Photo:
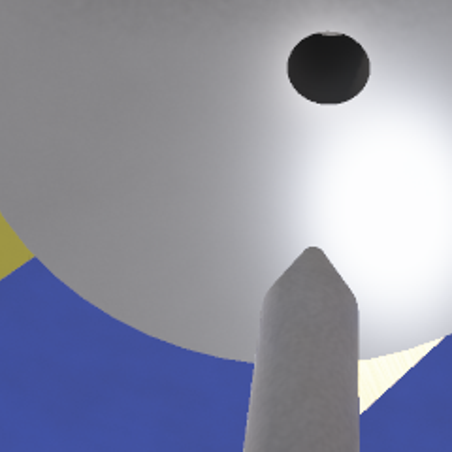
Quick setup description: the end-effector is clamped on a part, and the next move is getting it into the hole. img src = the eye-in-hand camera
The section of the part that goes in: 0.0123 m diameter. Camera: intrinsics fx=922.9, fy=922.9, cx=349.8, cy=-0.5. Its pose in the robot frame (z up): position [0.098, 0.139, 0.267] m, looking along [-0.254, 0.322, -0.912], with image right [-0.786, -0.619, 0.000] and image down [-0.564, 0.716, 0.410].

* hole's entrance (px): (328, 68)
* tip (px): (313, 255)
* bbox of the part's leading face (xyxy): [302, 246, 324, 264]
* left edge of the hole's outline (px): (287, 66)
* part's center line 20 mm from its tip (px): (307, 362)
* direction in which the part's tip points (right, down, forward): [0.00, -0.38, 0.93]
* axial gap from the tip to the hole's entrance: 52.2 mm
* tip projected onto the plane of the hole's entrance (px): (323, 73)
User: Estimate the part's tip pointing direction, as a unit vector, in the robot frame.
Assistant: [-0.02, 0.03, -1.00]
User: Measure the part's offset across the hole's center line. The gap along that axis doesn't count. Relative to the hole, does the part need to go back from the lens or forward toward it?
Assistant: Forward toward the lens, 1.1 mm.
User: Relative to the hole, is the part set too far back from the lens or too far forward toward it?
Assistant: Too far back from the lens, 1.1 mm.
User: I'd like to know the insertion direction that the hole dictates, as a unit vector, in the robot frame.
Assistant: [0.00, 0.00, -1.00]
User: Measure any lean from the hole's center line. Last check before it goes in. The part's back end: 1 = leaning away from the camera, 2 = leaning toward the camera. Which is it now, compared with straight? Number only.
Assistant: 2
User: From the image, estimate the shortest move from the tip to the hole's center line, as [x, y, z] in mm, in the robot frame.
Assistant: [-0.2, -1.4, 0.0]
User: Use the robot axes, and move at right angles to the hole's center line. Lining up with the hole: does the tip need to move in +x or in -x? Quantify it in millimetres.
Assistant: -x, 0.2 mm
